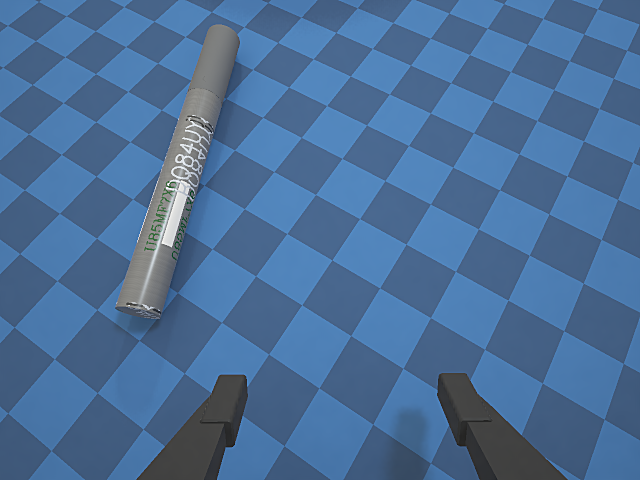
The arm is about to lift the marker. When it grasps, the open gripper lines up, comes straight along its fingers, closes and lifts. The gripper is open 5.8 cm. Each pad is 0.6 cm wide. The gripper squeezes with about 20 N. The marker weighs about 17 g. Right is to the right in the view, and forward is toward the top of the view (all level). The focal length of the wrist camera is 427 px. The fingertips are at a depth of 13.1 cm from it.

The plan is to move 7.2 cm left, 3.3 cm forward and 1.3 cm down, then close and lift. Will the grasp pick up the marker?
Yes

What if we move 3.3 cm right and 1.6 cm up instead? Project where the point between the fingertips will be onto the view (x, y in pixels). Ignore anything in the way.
[464, 379]

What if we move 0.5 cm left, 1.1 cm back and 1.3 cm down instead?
[327, 426]
